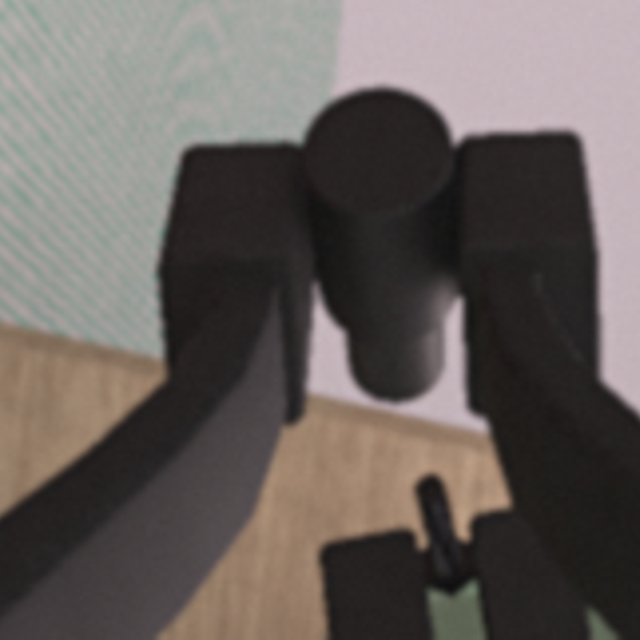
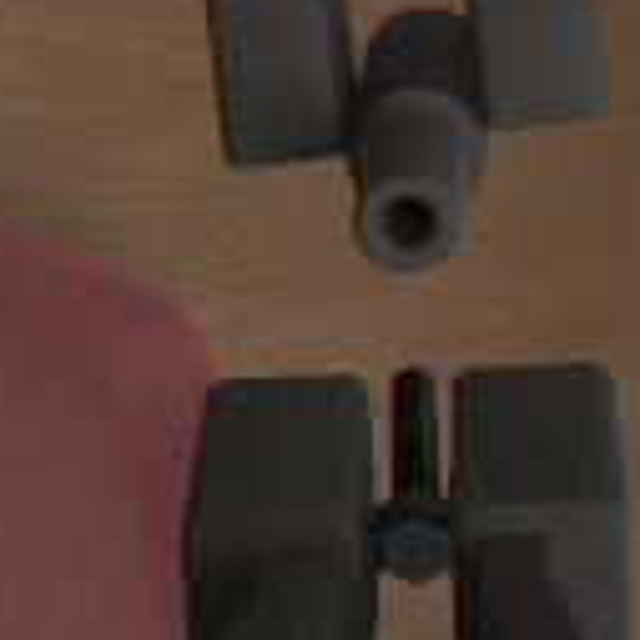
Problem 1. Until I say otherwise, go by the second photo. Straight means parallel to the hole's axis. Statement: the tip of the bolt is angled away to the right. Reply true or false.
false
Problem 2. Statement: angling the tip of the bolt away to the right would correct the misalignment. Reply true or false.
true
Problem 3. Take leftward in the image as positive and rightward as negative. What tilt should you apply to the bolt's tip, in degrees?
-4.3°
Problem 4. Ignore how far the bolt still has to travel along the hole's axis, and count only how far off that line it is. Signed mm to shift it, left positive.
1.9 mm
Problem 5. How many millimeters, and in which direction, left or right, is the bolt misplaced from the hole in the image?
1.9 mm, right
